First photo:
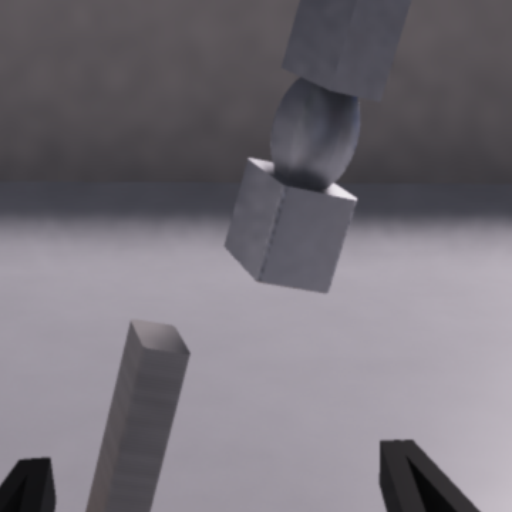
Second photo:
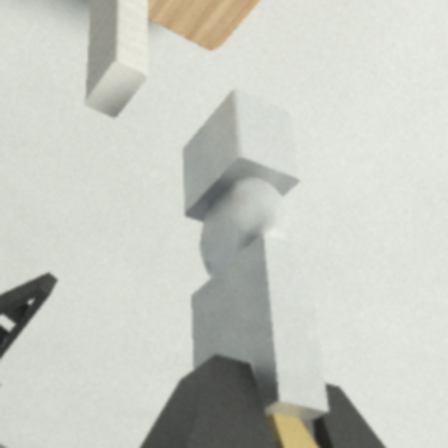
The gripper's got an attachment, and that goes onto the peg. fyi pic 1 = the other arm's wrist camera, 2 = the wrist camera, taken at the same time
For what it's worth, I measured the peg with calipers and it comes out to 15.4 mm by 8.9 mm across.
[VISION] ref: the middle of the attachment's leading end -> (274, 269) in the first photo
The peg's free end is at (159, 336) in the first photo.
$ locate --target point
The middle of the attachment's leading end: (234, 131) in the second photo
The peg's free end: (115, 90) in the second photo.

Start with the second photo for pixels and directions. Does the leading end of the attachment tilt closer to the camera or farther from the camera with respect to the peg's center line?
closer
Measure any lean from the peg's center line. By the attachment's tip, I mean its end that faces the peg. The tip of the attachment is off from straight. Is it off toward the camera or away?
toward
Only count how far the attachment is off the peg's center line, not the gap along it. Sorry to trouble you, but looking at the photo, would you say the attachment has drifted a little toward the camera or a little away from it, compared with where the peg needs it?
away
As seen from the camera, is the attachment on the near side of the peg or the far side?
far
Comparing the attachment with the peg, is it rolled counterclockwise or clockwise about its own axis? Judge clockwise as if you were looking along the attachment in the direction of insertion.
counterclockwise
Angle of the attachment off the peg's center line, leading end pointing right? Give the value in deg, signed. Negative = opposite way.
0
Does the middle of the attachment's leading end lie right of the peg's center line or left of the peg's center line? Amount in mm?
26.8 mm right
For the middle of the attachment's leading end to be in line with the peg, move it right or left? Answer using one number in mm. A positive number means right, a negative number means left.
-26.8
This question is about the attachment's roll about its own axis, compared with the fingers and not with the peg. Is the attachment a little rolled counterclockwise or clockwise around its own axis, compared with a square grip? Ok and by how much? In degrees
0°
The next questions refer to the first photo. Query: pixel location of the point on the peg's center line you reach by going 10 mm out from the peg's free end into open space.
(172, 284)
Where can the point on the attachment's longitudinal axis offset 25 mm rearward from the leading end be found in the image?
(309, 147)
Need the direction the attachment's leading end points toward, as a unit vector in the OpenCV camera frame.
[-0.24, 0.93, 0.27]
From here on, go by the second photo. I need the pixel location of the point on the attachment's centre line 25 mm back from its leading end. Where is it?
(241, 222)
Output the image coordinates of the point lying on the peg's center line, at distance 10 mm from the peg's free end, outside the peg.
(114, 121)
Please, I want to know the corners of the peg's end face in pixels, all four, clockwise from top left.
(115, 59), (149, 76), (115, 119), (82, 104)
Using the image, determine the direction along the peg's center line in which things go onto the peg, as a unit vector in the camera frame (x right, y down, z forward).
[0.00, -0.86, 0.52]
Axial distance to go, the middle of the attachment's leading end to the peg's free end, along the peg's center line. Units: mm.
12.7 mm
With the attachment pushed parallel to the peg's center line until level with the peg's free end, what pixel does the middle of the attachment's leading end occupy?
(231, 91)
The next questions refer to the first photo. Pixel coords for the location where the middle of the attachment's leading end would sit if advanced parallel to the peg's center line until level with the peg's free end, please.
(258, 329)
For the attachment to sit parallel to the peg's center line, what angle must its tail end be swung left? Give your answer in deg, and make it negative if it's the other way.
1
